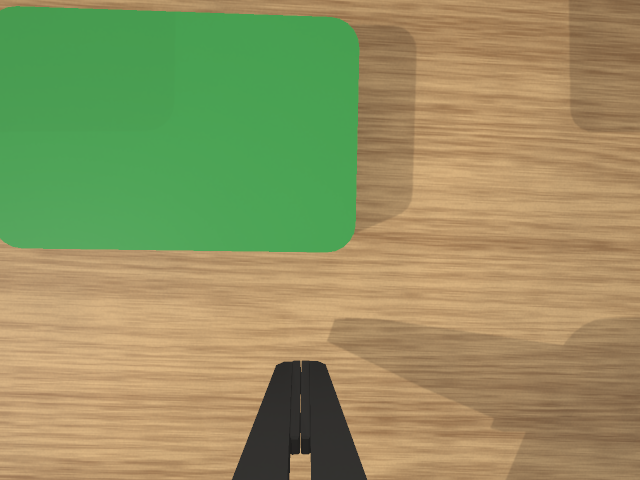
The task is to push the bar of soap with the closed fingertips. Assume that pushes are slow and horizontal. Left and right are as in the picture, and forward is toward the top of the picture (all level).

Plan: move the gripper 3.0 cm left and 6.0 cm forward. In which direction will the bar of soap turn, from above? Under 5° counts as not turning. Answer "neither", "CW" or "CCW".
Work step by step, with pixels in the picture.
The push goes from (301, 368) to (185, 146).
In the picture, it goes mostly up.
The center of mass is at (192, 143). Projected to the push's height, it's at (186, 139).
The push's line passes through the center of mass.
Pushing up, through the center of mass, slides it with almost no turn.
Answer: neither
